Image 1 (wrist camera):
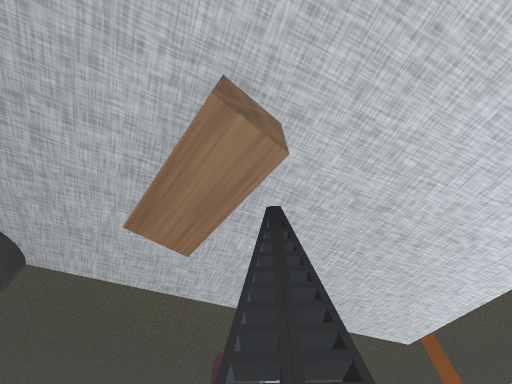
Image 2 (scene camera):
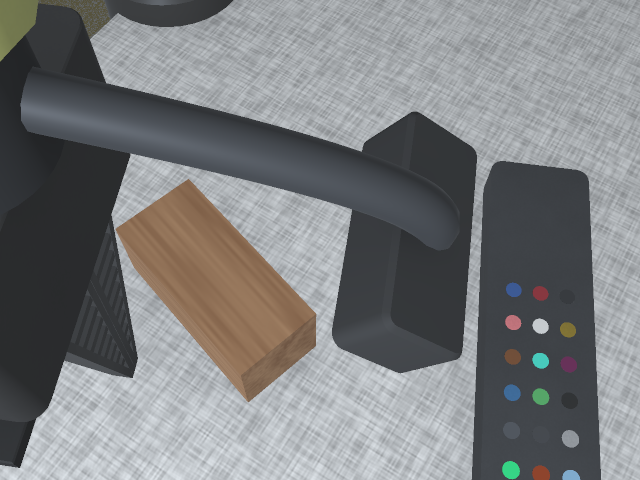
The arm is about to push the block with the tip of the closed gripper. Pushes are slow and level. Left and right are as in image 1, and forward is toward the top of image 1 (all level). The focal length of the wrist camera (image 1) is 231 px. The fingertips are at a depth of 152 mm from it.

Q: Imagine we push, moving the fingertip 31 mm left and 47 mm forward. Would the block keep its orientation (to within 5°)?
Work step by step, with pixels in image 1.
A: The push goes from [273, 211] to [219, 144].
In image 1, it goes mostly up.
The center of mass is at [203, 173]. Projected to the push's height, it's at [205, 168].
The push's line passes right of the center of mass.
Pushing up, right of the center of mass, turns it counterclockwise.
Answer: No.
